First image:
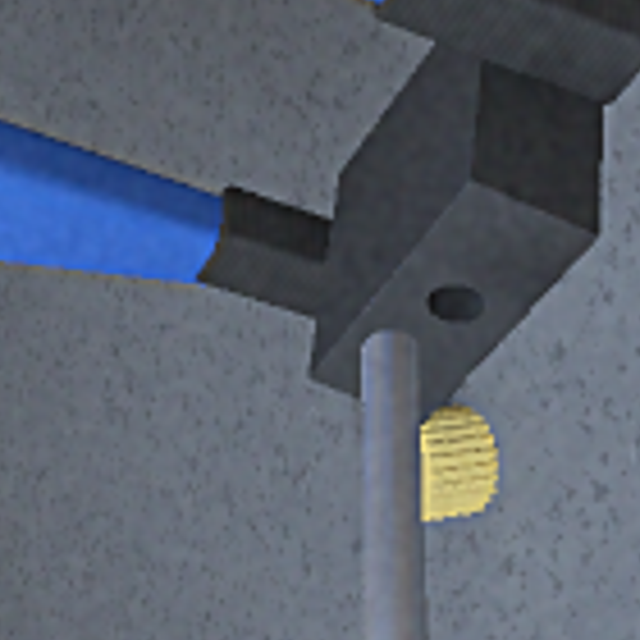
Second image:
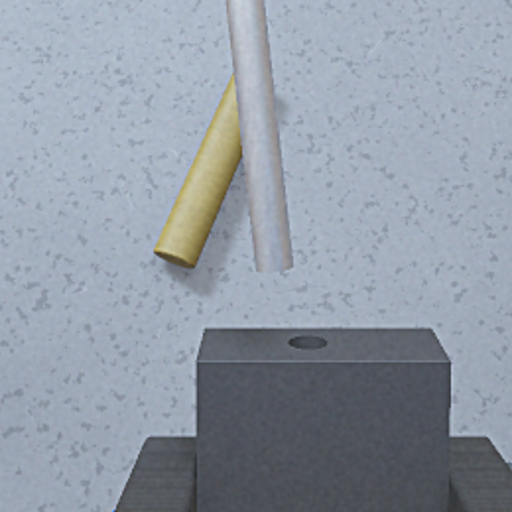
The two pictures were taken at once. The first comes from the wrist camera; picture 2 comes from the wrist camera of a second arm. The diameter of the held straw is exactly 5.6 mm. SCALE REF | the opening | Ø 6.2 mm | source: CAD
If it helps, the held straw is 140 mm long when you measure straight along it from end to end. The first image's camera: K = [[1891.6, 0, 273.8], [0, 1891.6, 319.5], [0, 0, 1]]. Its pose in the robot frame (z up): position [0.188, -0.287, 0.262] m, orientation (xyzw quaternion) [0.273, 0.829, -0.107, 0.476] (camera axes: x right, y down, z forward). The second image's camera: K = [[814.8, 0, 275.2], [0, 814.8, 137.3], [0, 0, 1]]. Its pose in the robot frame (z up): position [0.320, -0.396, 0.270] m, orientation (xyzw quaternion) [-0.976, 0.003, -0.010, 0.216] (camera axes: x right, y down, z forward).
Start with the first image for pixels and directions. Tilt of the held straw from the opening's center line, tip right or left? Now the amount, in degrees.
6 deg left

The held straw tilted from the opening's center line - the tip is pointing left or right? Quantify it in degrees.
6 deg left

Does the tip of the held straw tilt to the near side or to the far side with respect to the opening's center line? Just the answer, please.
far side

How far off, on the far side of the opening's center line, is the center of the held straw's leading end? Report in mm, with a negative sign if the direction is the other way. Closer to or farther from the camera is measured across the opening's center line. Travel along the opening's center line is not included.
-9

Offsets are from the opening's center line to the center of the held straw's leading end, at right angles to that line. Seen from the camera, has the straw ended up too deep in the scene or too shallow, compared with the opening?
Too shallow
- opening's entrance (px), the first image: (455, 304)
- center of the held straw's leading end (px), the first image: (390, 349)
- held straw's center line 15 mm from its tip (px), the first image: (392, 465)
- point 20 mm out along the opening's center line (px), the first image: (441, 452)
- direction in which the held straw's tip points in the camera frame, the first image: [0.03, -0.71, 0.70]
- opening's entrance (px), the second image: (307, 342)
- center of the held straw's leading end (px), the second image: (274, 268)
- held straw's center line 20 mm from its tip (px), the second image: (259, 131)
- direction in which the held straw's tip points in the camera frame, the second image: [0.11, 0.99, 0.04]
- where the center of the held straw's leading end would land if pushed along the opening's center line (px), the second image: (274, 364)
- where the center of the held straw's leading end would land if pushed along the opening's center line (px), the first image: (403, 244)

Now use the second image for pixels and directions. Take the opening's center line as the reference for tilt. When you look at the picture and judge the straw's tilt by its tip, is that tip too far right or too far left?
The tip is too far right.

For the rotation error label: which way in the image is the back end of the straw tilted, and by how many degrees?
Left, 6°
